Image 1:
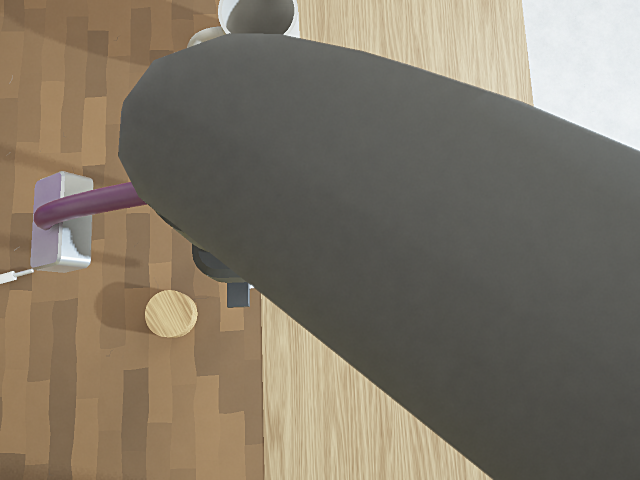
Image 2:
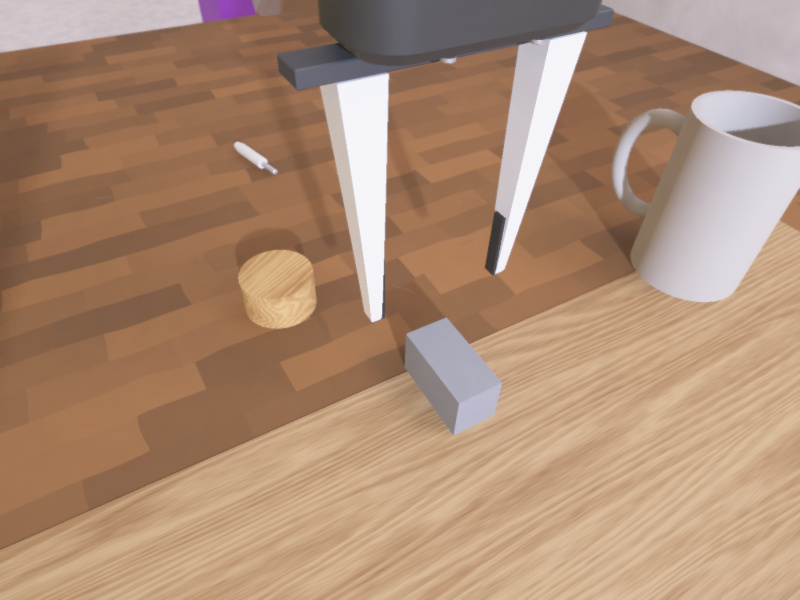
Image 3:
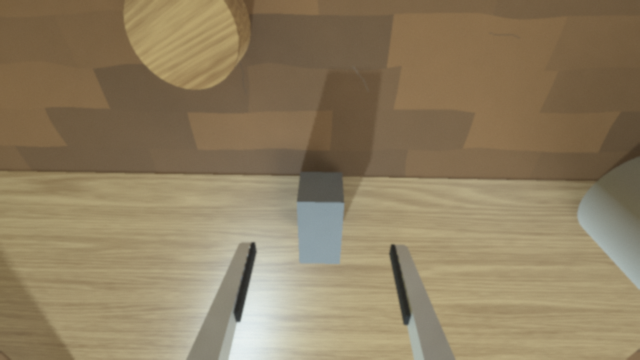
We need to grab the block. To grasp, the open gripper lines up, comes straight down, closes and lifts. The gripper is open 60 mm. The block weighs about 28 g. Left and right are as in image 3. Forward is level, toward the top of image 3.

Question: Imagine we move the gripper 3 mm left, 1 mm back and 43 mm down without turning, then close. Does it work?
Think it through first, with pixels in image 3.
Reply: Open fingertips: (265, 189) and (372, 190)
Their height above the table: 10 mm
Way in: clear.
The fingers overlap it by 17 mm from their tips.
Width at the pads: 23 mm
Once gripped, the pads press on it head-on.
Weight: about 28 g
Center of mass: (320, 218), 19 mm horizontally from the middle of where it's gripped
The pads can hold that.
Answer: Yes.

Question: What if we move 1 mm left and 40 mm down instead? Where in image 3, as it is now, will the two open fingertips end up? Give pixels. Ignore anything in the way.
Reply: (267, 191) and (375, 192)

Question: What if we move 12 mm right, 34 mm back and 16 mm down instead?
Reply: (290, 267) and (399, 268)

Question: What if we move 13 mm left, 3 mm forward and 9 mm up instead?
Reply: (219, 257) and (362, 259)

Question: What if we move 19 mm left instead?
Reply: (214, 245) and (347, 247)
